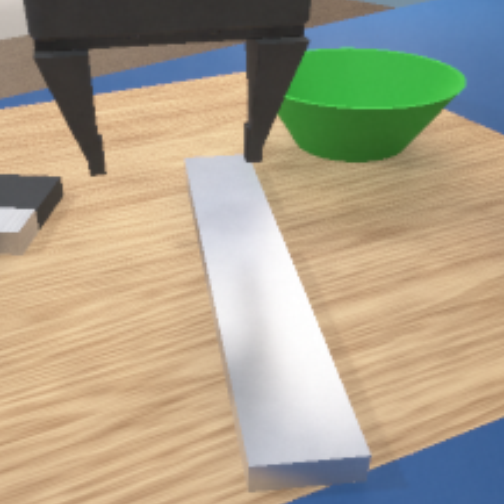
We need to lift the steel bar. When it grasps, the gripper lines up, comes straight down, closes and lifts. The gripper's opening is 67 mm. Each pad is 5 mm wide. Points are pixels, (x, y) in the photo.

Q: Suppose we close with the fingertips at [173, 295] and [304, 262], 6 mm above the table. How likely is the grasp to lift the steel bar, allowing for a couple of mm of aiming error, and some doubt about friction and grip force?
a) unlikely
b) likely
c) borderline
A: c
